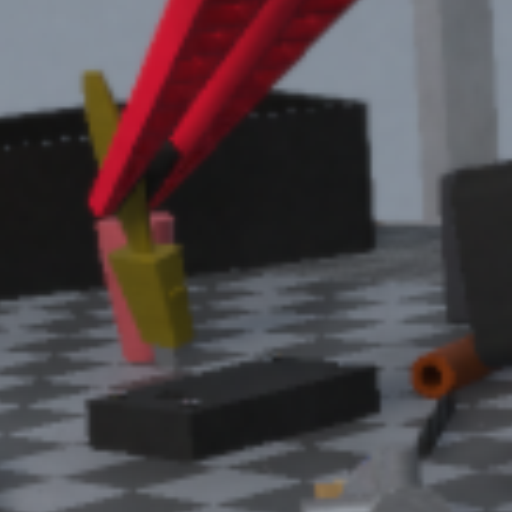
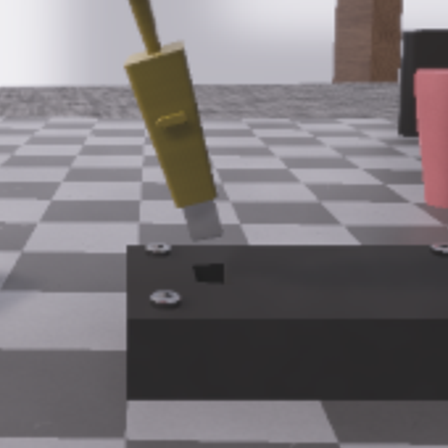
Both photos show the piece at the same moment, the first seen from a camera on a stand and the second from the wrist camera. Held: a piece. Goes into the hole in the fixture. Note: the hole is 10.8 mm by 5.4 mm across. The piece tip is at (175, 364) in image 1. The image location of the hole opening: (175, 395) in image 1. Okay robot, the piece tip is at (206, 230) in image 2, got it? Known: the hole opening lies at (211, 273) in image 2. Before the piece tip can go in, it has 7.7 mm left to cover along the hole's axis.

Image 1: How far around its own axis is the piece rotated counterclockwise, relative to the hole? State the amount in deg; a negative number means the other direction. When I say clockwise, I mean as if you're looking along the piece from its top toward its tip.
-4
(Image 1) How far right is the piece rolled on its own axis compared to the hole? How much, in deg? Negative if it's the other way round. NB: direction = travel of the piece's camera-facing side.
-4
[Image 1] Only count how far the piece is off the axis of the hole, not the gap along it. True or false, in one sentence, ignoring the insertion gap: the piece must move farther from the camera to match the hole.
True, it must move farther from the camera.
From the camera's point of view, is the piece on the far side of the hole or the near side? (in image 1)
The near side
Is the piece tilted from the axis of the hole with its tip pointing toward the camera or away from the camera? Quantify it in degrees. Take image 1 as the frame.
away, 13°
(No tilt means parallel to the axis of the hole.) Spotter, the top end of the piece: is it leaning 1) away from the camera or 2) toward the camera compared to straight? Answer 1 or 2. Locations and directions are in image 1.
2
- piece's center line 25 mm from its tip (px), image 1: (147, 266)
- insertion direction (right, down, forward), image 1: [0.10, 0.97, 0.23]
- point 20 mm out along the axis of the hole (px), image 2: (213, 149)
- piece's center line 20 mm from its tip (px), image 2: (171, 107)
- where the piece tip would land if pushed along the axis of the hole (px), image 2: (205, 278)
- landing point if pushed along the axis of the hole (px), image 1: (178, 397)
